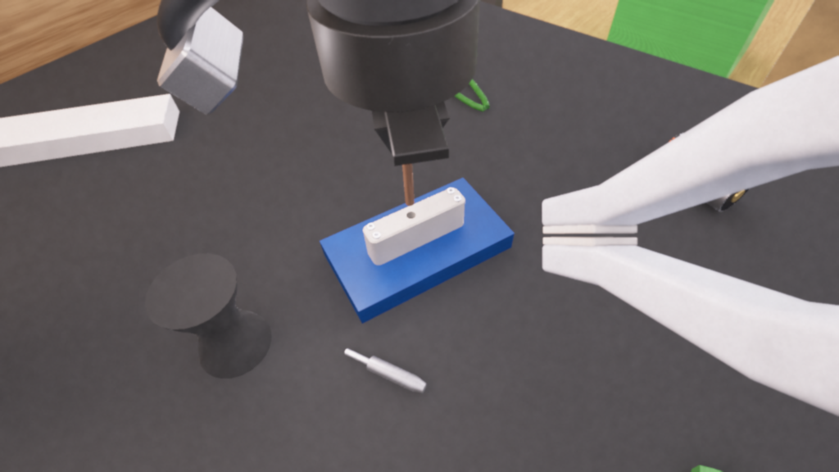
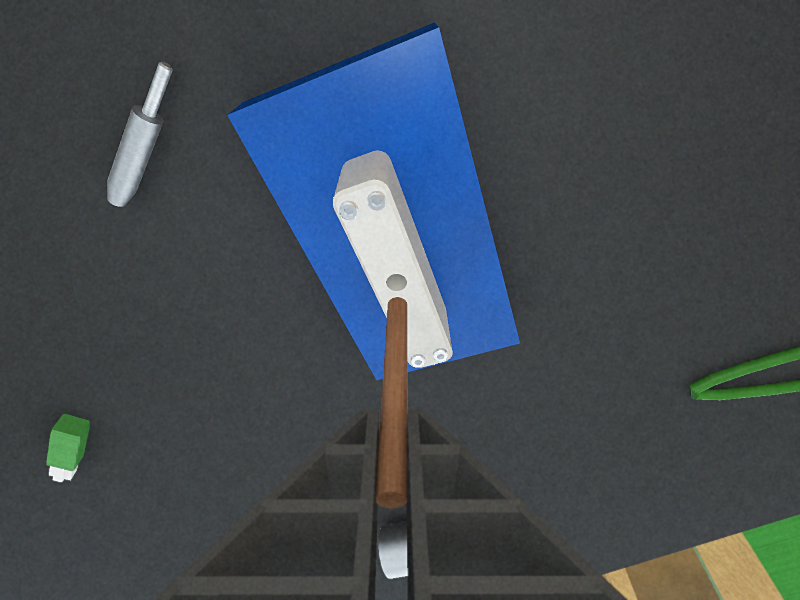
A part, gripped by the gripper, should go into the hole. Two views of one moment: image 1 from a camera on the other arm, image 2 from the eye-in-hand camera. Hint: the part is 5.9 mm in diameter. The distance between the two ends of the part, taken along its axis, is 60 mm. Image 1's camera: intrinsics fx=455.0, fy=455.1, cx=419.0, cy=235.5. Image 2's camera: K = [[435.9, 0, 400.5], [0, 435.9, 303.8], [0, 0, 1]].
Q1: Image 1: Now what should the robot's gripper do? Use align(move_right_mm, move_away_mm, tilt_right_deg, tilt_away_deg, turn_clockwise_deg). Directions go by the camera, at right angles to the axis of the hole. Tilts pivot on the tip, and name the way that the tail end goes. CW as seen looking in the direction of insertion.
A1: align(0.1, -0.3, 0, 1, 0)
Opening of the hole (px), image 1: (411, 215)
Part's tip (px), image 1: (409, 202)
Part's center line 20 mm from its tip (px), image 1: (408, 181)
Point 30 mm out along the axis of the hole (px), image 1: (408, 183)
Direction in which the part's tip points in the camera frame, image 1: [0.03, 0.61, 0.79]
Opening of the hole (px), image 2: (396, 282)
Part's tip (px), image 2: (397, 305)
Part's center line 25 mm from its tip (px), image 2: (395, 366)
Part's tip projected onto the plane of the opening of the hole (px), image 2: (397, 282)
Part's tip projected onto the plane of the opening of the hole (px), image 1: (410, 214)
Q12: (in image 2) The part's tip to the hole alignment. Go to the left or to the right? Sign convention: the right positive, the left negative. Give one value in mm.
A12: -0.3
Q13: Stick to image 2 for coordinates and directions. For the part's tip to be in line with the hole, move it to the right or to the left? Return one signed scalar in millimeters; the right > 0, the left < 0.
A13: -0.3
